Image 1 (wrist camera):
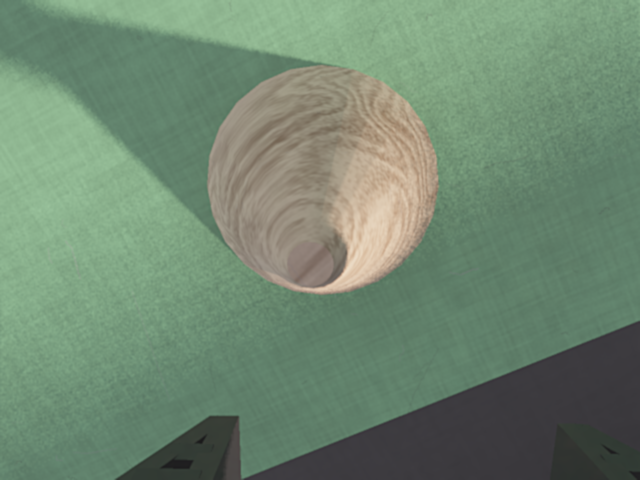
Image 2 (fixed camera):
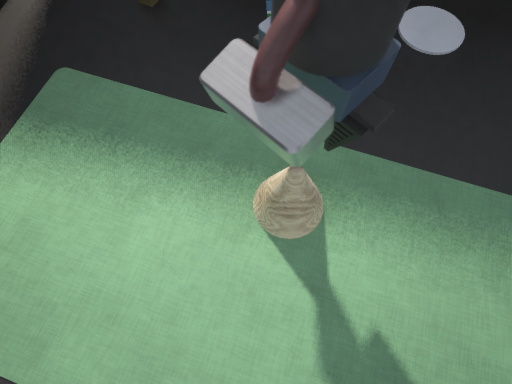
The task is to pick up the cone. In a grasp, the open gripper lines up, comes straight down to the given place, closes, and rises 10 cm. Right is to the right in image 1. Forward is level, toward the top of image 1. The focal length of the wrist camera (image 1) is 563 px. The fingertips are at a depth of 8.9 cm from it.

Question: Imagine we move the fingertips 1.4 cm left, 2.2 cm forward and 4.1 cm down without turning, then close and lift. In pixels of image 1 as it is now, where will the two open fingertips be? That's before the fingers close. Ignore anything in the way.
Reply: [204, 254] and [428, 257]

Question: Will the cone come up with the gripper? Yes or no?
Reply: Yes
